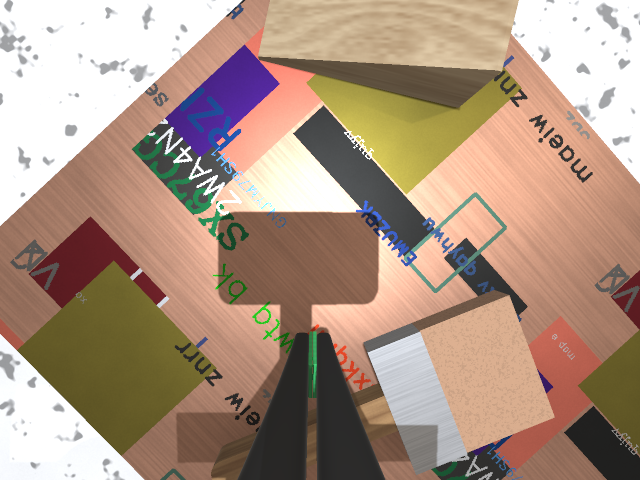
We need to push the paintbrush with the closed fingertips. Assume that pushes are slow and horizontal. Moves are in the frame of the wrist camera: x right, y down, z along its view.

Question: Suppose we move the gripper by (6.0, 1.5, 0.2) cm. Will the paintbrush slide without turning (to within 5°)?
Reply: No.
